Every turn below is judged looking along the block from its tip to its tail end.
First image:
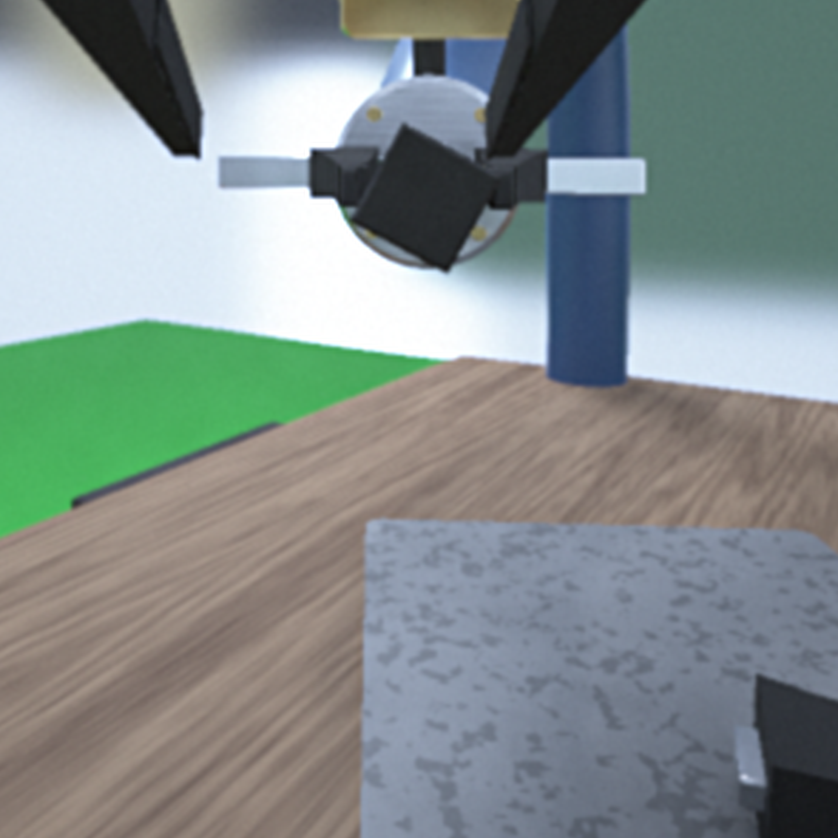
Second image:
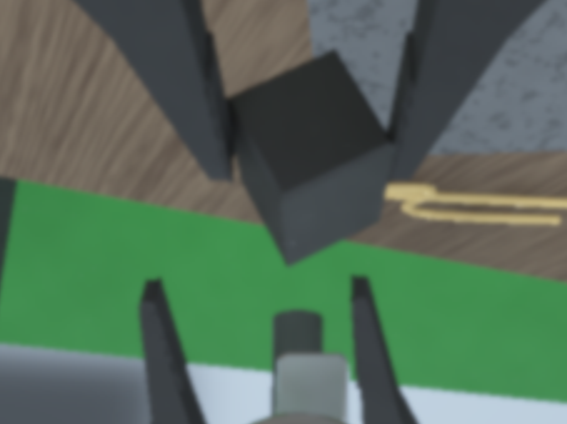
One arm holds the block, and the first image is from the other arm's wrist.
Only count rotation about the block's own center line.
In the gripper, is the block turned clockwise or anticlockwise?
clockwise
